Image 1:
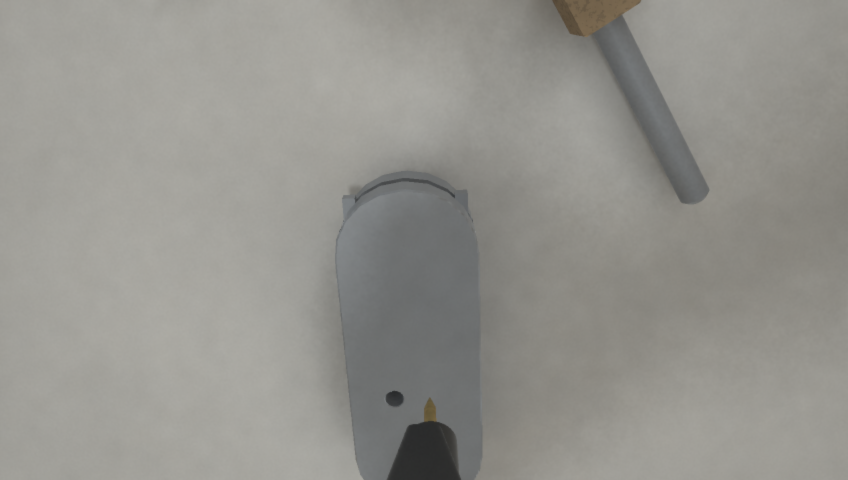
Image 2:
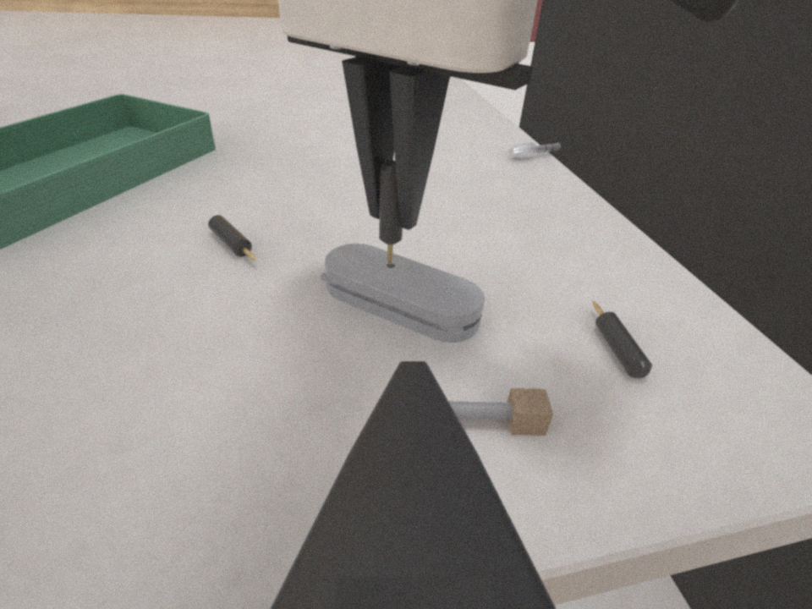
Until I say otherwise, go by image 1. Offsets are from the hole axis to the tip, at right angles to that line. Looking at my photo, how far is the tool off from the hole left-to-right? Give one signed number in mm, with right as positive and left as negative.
+8.7 mm
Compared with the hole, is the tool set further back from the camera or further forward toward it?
Further forward
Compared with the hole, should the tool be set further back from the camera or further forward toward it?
Further back
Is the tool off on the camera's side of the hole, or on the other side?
the camera's side
